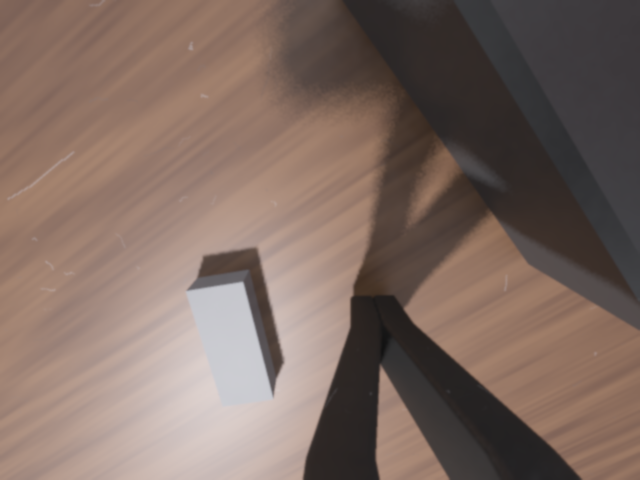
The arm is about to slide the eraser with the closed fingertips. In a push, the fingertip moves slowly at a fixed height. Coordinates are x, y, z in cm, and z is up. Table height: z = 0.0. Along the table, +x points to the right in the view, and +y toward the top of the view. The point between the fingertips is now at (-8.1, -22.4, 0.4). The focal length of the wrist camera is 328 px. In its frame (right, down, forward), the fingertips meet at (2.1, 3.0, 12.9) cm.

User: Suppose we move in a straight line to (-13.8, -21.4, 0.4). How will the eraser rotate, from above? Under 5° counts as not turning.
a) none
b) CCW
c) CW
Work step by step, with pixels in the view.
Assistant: The push goes from (372, 316) to (225, 296).
In the view, it goes mostly left.
The center of mass is at (235, 339).
The push's line passes above the center of mass.
Pushing left, above the center of mass, turns it counterclockwise.
Answer: b
